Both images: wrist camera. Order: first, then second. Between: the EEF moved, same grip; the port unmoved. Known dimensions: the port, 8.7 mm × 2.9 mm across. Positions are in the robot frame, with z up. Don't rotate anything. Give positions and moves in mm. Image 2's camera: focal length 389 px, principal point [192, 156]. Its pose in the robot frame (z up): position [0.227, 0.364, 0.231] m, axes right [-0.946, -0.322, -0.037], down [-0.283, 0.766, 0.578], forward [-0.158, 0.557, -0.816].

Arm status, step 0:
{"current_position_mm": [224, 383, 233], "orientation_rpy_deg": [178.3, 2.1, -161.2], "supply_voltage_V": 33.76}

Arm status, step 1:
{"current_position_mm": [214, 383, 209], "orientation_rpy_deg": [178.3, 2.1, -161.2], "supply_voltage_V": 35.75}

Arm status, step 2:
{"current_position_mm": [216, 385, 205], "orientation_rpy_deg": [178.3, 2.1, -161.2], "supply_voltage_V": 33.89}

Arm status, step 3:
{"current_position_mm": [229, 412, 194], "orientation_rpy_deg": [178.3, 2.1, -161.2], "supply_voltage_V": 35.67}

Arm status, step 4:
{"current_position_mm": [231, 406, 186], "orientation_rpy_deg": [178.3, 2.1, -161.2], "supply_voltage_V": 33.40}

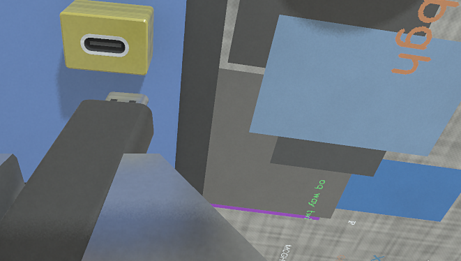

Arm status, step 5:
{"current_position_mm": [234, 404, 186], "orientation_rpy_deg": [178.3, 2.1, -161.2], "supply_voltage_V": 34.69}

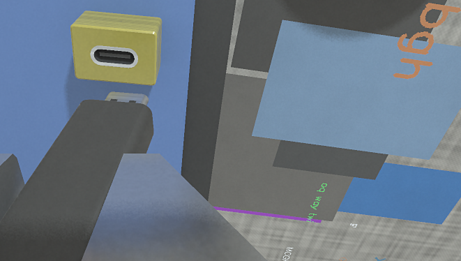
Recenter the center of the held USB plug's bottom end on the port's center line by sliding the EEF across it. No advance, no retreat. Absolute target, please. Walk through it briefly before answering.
Now at [234, 404, 186]
Move by [6, -3, 0]
x: 234 + 6 = 240
y: 404 - 3 = 401
z: 186 + 0 = 186
Answer: [240, 401, 186]

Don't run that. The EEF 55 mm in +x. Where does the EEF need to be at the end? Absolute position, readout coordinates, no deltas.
[289, 404, 186]

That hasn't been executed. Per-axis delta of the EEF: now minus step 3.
[5, -8, -8]
